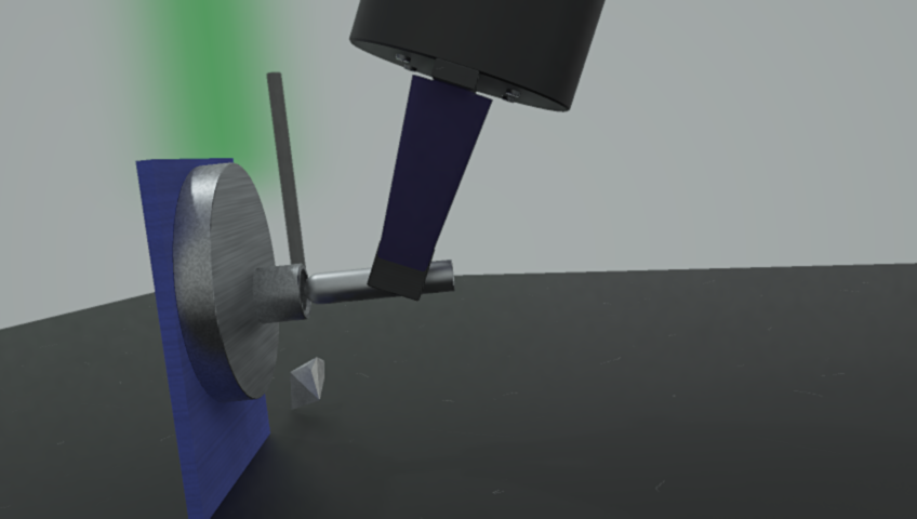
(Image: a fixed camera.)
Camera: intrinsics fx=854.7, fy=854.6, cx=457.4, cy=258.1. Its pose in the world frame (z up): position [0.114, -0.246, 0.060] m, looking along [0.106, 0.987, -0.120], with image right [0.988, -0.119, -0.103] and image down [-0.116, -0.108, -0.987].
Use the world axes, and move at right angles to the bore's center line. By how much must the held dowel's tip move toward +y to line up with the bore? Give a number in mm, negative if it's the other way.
1
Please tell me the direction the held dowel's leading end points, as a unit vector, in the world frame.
[-0.99, 0.13, 0.00]
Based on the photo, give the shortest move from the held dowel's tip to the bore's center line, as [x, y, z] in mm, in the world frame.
[0.2, 1.3, -0.6]
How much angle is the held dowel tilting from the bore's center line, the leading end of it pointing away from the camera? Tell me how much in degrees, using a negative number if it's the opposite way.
0
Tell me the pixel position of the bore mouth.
[305, 291]
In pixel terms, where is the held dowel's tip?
[304, 290]
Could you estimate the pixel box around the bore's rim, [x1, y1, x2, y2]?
[300, 271, 309, 311]
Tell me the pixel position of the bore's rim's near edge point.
[301, 291]
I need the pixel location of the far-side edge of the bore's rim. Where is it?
[309, 290]
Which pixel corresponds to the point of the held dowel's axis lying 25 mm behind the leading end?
[373, 283]
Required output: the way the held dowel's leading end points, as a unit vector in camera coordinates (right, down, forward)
[-0.99, 0.10, 0.03]
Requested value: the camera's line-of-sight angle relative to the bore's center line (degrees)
78
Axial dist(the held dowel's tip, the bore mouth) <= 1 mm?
Yes
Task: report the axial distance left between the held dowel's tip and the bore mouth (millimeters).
0
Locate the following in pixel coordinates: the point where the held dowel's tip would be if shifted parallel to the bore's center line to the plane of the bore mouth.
[304, 290]
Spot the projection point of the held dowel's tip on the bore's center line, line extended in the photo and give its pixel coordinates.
[305, 291]
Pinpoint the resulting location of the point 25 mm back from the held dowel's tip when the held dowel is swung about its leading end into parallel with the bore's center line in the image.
[373, 283]
